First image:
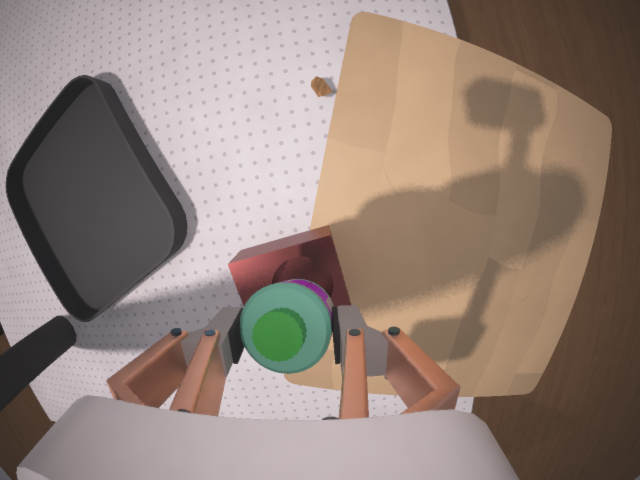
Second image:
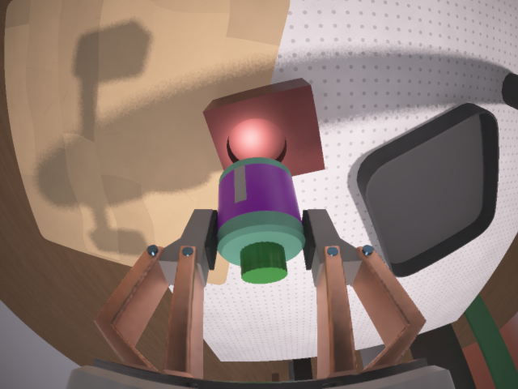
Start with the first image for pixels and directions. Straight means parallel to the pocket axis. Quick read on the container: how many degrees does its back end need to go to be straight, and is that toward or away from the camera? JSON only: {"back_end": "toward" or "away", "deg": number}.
{"back_end": "away", "deg": 16}

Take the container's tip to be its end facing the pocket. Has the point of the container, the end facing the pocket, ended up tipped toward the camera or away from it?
Away from it

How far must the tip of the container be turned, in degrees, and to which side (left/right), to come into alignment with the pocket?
8 degrees, left

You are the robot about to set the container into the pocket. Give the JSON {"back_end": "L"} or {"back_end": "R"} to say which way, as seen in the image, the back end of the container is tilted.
{"back_end": "L"}
